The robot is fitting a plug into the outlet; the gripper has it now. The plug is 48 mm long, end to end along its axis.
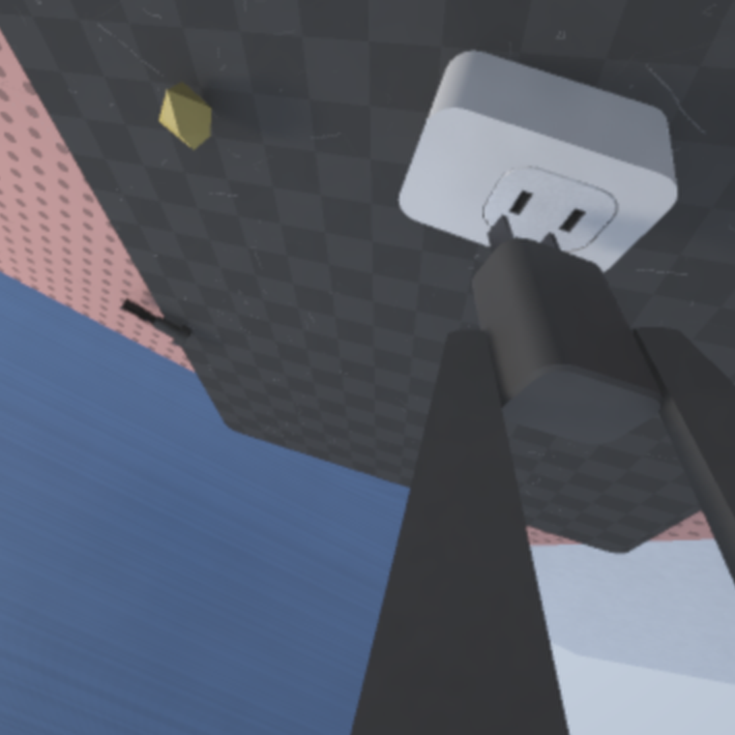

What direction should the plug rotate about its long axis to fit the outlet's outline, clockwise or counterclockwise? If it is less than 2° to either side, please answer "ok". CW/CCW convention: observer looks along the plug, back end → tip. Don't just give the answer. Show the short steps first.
Across its tip, its midline runs from [512, 242] to [528, 223]
Matched to the outlet, that would run from [514, 242] to [526, 222]
So it's rolled about 10° clockwise
Answer: counterclockwise
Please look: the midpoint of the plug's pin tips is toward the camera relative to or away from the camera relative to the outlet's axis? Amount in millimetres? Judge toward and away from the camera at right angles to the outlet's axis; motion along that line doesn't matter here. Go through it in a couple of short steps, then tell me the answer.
Tip at [520, 232], outlet at [546, 211]
Gap along the axis ≈ 6.7 mm
Pushed straight in, it lands at [522, 214]
Its miss has a component of 3.6 px away from the camera
Scale that way ≈ 3.12 px/mm
Offset = 3.6 / 3.12 = 1.2 mm
Answer: away, 1.2 mm
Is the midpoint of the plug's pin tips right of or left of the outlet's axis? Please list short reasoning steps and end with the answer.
Tip at [520, 232], outlet at [546, 211]
Gap along the axis ≈ 6.7 mm
Pushed straight in, it lands at [522, 214]
Its miss has a component of 23.1 px left
Scale that way ≈ 4.45 px/mm
Offset = 23.1 / 4.45 = 5.2 mm
Answer: left
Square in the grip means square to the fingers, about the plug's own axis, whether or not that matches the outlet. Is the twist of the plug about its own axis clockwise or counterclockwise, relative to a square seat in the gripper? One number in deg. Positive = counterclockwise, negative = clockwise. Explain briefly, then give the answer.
Across its tip, its midline runs from [512, 242] to [528, 223]
Square in the fingers, that would run from [518, 243] to [521, 222]
So it's rolled about 27° clockwise
Answer: -27
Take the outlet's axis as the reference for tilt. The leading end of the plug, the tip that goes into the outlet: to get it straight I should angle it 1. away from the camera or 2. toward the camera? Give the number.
2
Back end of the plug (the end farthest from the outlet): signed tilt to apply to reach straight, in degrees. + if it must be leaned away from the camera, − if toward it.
5°
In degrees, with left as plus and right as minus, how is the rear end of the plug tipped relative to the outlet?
-16°
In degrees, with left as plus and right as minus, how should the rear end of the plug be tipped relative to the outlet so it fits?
+16°
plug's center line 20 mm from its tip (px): [539, 291]
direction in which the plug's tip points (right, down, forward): [0.09, -0.67, 0.73]
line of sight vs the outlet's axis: 41°
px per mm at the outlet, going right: 4.5
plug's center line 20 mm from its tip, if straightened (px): [511, 297]
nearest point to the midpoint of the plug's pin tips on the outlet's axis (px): [544, 230]
